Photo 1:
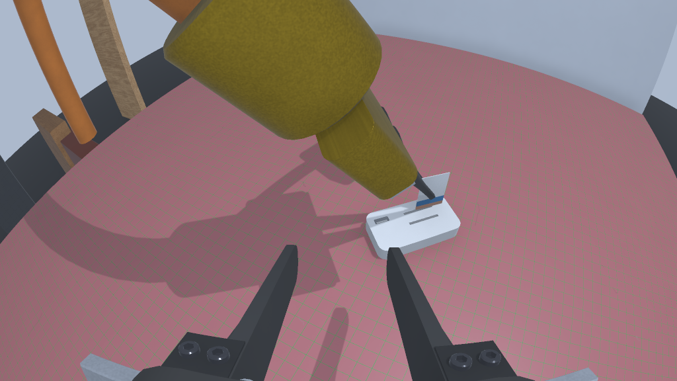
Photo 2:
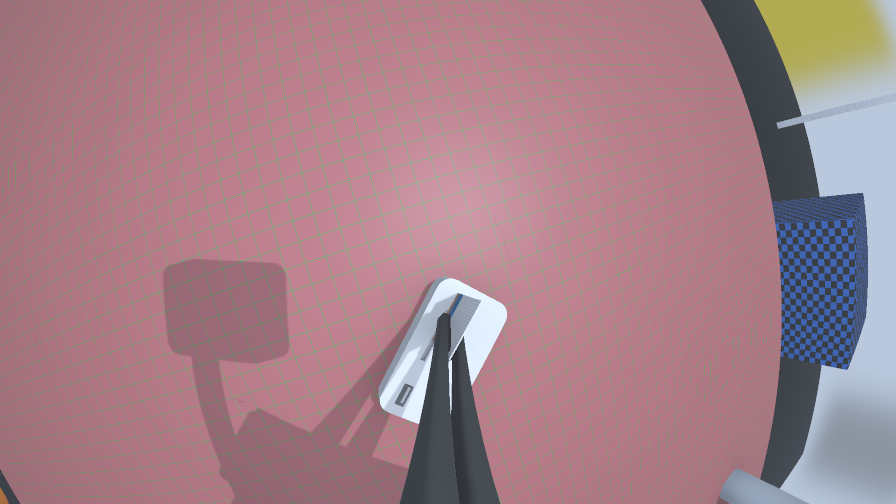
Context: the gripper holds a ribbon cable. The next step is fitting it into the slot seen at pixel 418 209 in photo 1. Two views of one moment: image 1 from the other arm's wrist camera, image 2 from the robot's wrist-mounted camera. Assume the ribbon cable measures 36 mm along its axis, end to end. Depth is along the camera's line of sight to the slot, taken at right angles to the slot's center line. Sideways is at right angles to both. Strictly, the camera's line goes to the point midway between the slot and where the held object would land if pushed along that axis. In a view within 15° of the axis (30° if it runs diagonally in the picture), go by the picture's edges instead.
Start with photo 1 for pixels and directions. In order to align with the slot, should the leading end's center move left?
Yes
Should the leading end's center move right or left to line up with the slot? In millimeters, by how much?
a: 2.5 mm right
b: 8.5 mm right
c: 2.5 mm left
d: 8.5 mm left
d
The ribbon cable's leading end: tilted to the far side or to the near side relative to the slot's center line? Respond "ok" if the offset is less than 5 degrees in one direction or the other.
ok
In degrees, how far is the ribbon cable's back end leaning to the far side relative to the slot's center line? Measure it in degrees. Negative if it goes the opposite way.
2.2
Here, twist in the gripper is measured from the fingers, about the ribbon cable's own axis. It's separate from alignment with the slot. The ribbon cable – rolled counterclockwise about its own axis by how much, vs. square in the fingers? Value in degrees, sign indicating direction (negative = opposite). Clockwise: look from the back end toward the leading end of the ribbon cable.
-0.1
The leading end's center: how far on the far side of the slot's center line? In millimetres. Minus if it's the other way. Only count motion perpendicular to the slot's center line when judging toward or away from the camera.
6.7
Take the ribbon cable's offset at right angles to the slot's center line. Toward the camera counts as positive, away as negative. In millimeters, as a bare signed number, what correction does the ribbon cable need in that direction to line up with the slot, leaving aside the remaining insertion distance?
6.7
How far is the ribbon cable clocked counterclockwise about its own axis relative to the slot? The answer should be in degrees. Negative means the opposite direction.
-1.9
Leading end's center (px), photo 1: (428, 206)
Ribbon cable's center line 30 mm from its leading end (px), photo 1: (434, 180)
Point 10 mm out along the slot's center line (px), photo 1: (419, 201)
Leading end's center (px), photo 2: (445, 316)
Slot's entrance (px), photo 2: (435, 336)
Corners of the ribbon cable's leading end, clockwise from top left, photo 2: (457, 293), (459, 294), (433, 340), (432, 339)
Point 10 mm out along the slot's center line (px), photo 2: (440, 341)
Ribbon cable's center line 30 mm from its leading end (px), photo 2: (461, 327)
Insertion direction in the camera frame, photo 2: [-0.24, 0.00, 0.97]
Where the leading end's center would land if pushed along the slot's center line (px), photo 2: (445, 316)
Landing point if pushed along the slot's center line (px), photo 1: (428, 206)
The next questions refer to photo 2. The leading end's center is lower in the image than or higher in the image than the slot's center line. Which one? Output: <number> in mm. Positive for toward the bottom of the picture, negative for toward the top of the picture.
-9.5
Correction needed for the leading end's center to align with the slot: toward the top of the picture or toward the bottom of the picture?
Down
